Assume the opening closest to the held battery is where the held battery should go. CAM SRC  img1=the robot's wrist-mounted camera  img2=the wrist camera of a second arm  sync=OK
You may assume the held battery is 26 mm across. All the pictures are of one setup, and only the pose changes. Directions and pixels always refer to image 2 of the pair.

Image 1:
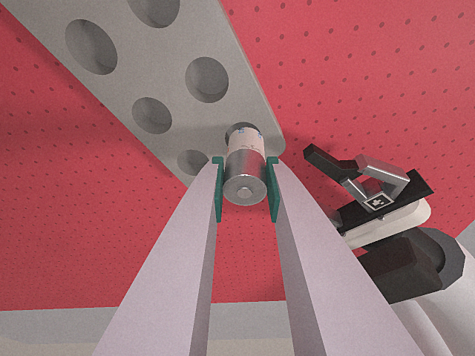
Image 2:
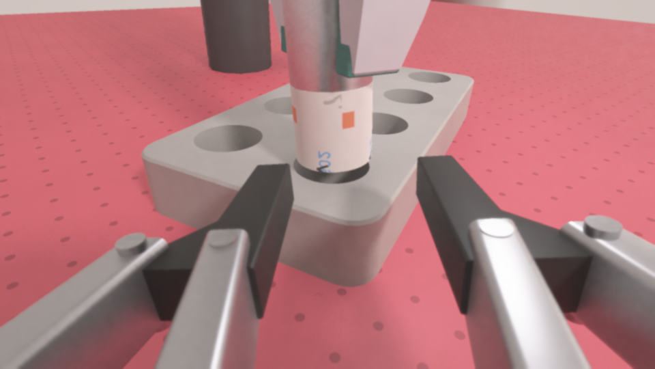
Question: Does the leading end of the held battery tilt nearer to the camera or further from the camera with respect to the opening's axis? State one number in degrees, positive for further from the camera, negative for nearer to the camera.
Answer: -1

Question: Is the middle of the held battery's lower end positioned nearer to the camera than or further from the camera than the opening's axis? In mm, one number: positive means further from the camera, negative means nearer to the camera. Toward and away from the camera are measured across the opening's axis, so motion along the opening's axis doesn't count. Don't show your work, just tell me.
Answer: -2.2

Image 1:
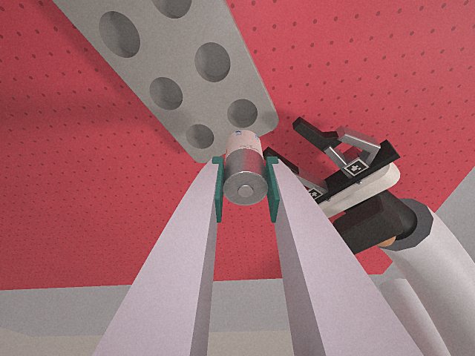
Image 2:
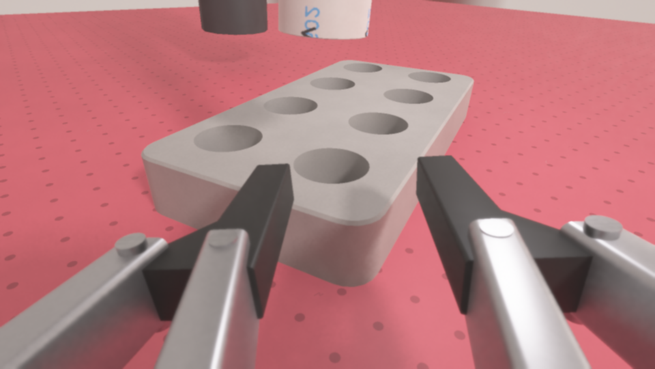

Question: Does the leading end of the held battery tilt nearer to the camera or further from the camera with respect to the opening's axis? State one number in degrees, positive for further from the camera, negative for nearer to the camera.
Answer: -2

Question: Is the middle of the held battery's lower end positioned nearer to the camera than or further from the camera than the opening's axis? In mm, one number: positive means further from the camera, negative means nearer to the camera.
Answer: -2.6
